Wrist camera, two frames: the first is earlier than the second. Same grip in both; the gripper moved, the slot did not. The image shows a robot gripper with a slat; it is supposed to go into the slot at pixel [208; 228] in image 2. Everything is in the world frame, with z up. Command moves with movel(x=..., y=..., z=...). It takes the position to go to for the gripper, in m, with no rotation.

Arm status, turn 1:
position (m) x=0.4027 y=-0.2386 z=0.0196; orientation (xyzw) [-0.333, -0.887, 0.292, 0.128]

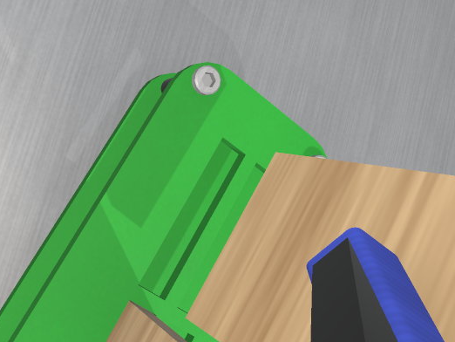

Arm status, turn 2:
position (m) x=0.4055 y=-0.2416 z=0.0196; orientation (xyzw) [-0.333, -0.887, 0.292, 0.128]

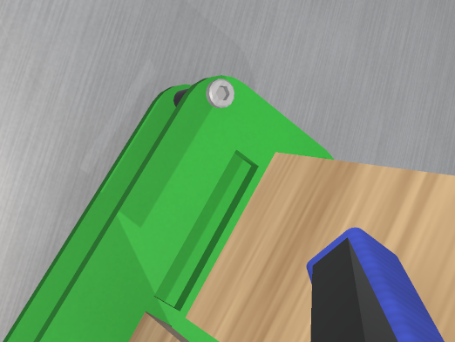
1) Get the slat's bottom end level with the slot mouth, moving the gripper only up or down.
movel(x=0.4055, y=-0.2416, z=0.0063)
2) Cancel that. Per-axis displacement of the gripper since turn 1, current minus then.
x=0.0028 y=-0.0030 z=0.0000
